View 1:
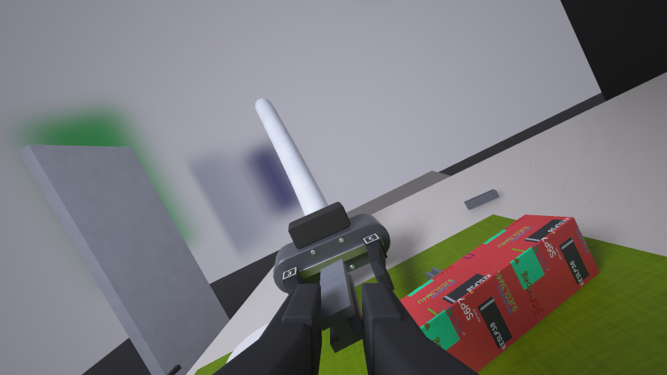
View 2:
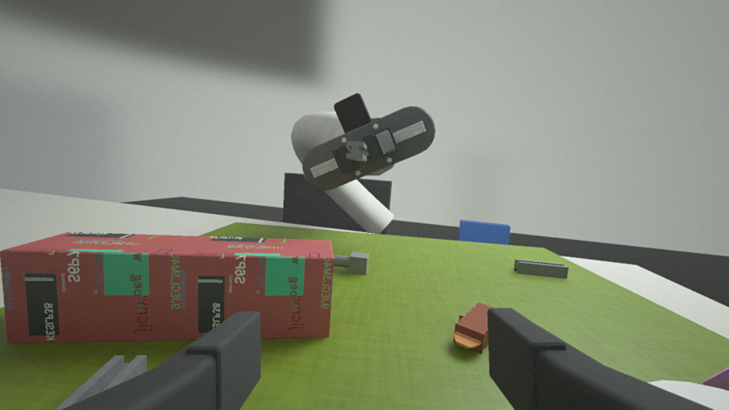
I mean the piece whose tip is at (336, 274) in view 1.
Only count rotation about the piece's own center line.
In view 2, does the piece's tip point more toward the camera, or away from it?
Toward
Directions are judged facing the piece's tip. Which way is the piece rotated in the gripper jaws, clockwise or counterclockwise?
Clockwise
